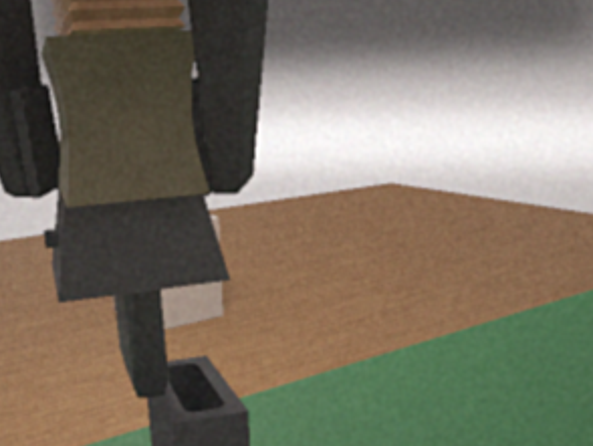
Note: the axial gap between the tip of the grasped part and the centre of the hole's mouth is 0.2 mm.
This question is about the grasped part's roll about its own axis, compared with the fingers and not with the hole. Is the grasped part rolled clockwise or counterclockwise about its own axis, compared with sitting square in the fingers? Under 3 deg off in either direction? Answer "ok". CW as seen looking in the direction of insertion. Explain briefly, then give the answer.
Across its tip, its midline runs from [130, 381] to [158, 376]
Square in the fingers, that would run from [131, 378] to [157, 379]
So it's rolled about 31° counterclockwise
So: counterclockwise

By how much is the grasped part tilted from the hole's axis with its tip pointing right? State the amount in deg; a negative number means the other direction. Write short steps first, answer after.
Tip at [144, 379]
50 mm back along its center line: [116, 100]
If it were straight, that would be at [119, 100]
The difference has a component of 2.8 px left
At about 6.07 px/mm, that's 2.8 / 6.07 = 0.5 mm
Its rear end leans asin(0.5 / 50) = 1° that way, so its tip points right
So: 1

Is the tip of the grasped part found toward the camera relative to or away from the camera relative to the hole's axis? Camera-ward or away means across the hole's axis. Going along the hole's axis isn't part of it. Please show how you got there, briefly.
Tip at [144, 379], hole at [191, 385]
Gap along the axis ≈ 0.2 mm
Pushed straight in, it lands at [144, 380]
Its miss has a component of 9.7 px away from the camera
Scale that way ≈ 2.16 px/mm
Offset = 9.7 / 2.16 = 4.5 mm
So: away
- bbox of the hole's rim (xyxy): [160, 361, 227, 413]
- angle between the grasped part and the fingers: 7 deg
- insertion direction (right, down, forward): [0.05, 0.96, 0.28]
